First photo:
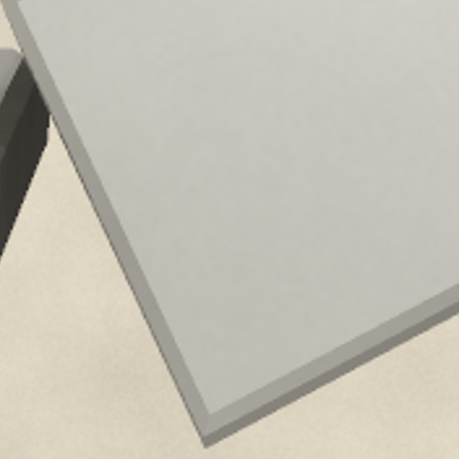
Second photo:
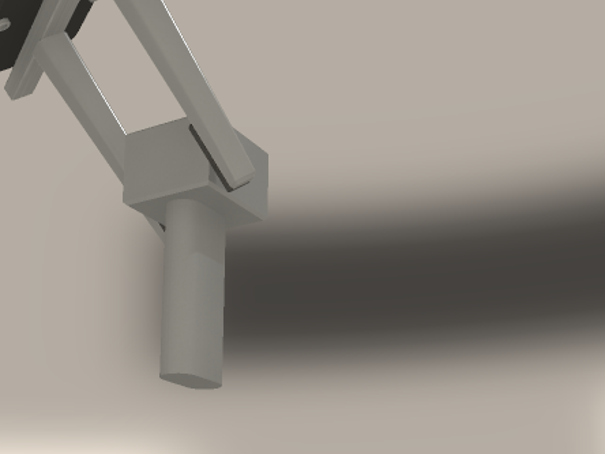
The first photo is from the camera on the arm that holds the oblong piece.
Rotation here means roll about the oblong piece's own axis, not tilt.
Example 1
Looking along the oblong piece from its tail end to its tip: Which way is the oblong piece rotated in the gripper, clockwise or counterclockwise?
counterclockwise
